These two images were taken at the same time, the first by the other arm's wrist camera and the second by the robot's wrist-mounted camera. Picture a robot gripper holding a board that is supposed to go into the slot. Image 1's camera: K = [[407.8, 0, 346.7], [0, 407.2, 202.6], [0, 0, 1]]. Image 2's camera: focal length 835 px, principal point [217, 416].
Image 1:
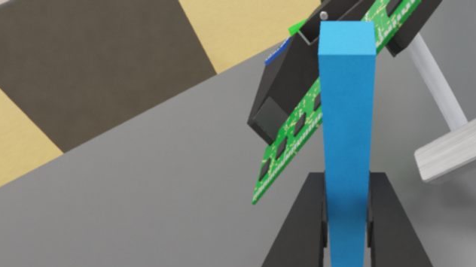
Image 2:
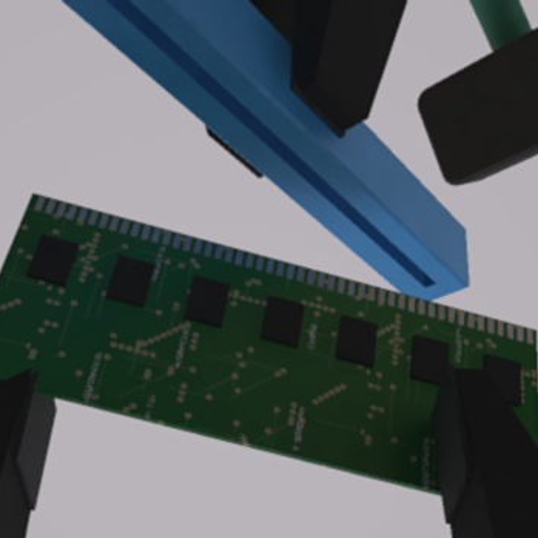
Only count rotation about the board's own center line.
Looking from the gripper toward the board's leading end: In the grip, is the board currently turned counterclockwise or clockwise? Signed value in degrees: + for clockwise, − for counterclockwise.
12
